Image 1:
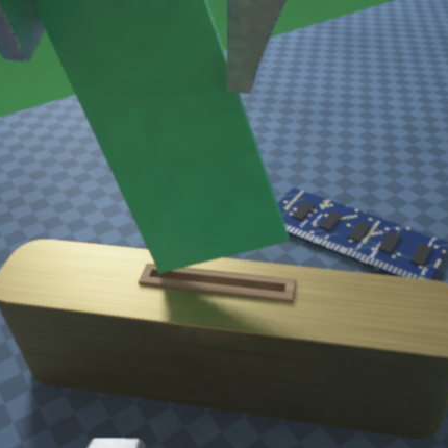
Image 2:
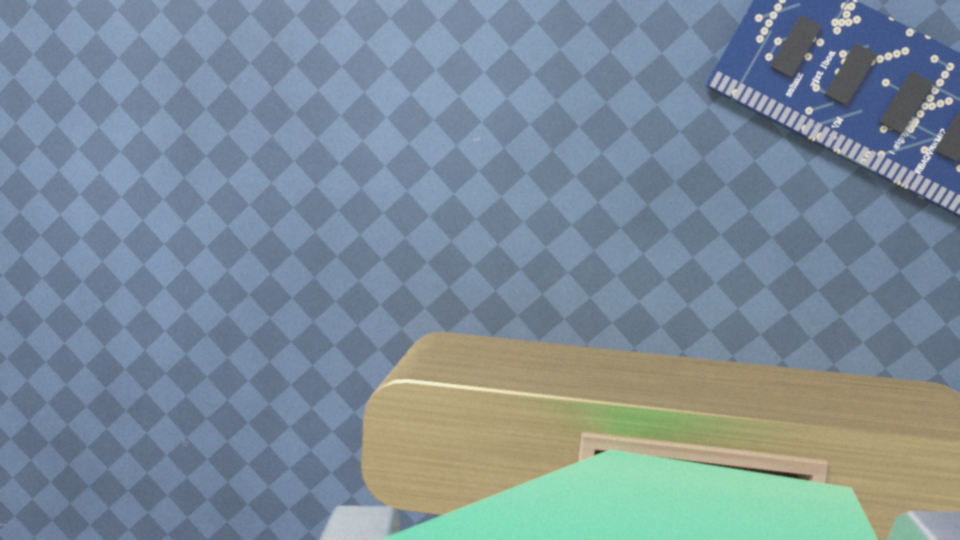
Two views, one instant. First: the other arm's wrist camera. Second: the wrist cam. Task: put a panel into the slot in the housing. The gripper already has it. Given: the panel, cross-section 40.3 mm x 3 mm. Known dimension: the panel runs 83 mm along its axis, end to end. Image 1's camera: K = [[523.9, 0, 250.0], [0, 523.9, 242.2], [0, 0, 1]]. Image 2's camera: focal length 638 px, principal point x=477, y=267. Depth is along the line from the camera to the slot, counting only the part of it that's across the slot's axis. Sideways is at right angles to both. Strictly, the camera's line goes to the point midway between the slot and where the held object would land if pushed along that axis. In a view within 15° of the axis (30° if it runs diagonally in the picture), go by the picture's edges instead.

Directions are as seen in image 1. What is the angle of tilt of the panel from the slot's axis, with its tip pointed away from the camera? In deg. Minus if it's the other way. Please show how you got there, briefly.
If it were straight, the panel would be seen about 47° from end-on
It's seen about 68° from end-on
Its back end leans 68 - 47 = 21° away from the camera, so its tip points towards the camera
=> -21
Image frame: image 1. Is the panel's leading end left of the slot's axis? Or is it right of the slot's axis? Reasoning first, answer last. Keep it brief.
Tip at x=222, y=256, slot at x=216, y=280
Gap along the axis ≈ 7.4 mm
Pushed straight in, it lands at x=223, y=274
Its miss has a component of 7.3 px right
Scale that way ≈ 3.38 px/mm
Offset = 7.3 / 3.38 = 2.2 mm
=> right
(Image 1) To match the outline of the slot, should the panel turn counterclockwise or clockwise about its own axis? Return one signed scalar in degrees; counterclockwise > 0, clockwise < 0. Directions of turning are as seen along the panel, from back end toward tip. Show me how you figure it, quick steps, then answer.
Across its tip, its midline runs from x=160, y=271 to x=288, y=239
Matched to the slot, that would run from x=161, y=269 to x=288, y=241
So it's rolled about 3° counterclockwise
=> -3
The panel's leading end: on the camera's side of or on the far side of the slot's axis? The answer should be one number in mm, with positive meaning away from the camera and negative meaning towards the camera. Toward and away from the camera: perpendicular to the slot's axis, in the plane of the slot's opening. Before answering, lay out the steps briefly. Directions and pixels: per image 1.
Image 1: tip at x=222, y=256, slot at x=216, y=280
Image 2: tip at x=721, y=475, slot at x=700, y=470
Let g be the gap along the axis, d the offset away from image 1's camera, and s the offset to the right in image 1
s ≈ 2.2 mm
In image 1 it looks 6.8 mm out along the axis: 0.7 g + 0.71 d - 0.01 s = 6.8
In image 2 it looks 2.1 mm out along the axis: 0.46 g - 0.84 d + 0.27 s = 2.1
Solving: g = 7.4 mm, d = 2.3 mm
=> 2.3
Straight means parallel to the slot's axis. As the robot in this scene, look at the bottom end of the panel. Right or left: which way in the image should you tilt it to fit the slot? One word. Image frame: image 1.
left
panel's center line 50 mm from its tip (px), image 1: x=153, y=86
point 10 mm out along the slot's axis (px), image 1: x=214, y=255
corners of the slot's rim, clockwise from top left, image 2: x=594, y=449, x=813, y=475, x=810, y=491, x=592, y=465
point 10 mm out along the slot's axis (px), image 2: x=714, y=495
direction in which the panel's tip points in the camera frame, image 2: [0.44, 0.15, 0.88]
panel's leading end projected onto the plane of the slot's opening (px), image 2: x=710, y=457
